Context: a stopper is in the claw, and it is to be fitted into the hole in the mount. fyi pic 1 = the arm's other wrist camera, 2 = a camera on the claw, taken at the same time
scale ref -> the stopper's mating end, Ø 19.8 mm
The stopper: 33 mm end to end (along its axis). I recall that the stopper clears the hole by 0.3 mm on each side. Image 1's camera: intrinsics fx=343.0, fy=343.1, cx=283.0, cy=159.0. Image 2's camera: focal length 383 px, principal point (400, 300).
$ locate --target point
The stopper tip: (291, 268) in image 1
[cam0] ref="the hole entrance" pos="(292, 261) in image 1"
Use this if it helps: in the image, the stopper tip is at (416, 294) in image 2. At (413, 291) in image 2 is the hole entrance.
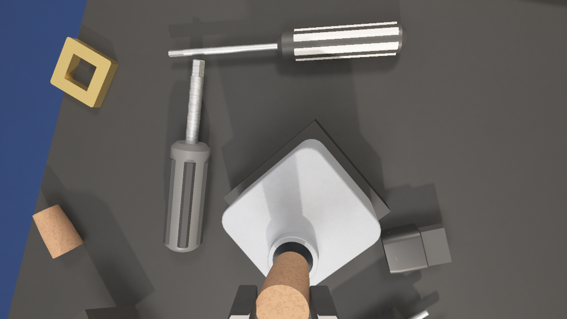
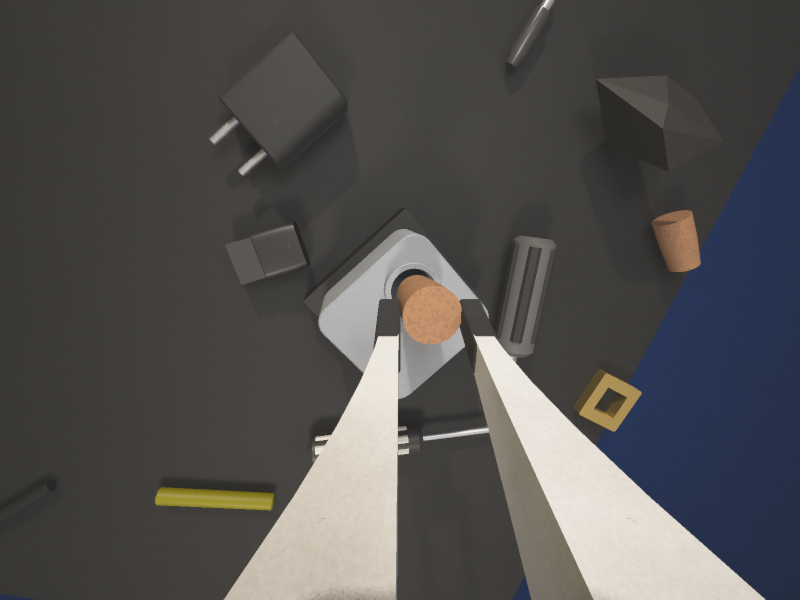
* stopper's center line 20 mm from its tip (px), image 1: (286, 291)
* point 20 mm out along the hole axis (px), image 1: (287, 281)
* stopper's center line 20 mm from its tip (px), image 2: (425, 306)
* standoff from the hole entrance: 6.9 mm
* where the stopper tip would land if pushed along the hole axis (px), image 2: (413, 290)
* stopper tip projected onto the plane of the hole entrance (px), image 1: (292, 261)
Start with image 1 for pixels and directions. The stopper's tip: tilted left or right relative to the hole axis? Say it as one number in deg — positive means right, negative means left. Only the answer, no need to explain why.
0
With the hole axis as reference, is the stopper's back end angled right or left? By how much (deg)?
0 degrees
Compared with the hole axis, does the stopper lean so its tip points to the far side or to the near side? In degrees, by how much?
0 degrees
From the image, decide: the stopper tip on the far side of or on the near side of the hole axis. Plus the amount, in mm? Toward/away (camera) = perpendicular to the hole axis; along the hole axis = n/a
far side, 0.2 mm
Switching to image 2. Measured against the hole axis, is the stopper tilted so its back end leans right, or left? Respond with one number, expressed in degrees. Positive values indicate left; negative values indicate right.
0
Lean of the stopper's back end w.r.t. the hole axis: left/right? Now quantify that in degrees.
0 degrees
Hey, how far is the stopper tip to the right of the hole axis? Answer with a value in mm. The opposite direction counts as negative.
0.0
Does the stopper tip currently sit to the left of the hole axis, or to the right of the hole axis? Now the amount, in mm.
0.0 mm
